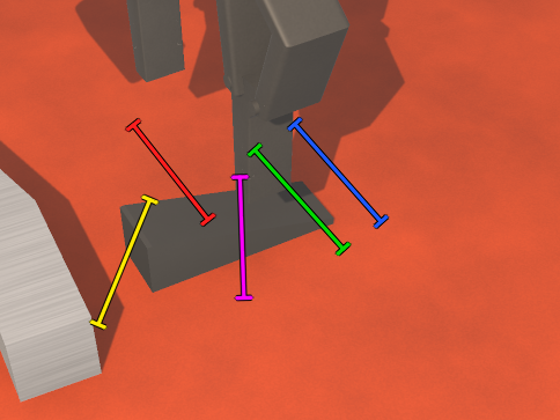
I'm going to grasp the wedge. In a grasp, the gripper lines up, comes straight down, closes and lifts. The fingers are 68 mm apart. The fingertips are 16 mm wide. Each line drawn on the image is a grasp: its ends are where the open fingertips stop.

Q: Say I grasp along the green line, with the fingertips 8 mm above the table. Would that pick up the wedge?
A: No
